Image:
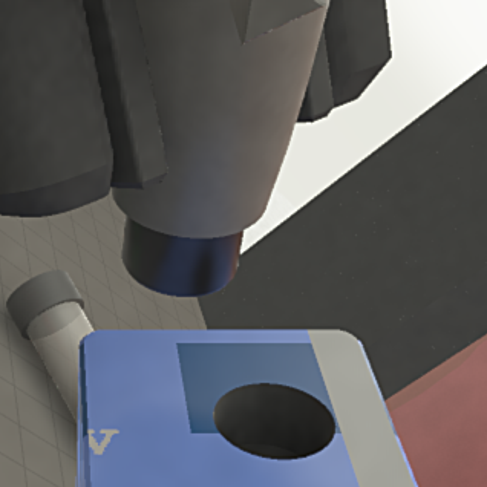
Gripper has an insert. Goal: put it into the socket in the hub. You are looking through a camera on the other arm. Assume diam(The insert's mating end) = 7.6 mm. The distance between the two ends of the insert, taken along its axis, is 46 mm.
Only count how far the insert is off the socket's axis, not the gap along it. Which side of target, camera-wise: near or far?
Far.
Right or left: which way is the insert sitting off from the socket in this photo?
left
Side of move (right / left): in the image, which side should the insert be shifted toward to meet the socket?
Right
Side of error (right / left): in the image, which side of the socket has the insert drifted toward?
Left
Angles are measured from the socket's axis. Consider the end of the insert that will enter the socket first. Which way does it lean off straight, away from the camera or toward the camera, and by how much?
Away from the camera, 5°
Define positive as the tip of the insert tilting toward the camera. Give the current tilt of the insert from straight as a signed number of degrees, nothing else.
-5
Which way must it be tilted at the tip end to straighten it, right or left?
right
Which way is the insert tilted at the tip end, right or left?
Left
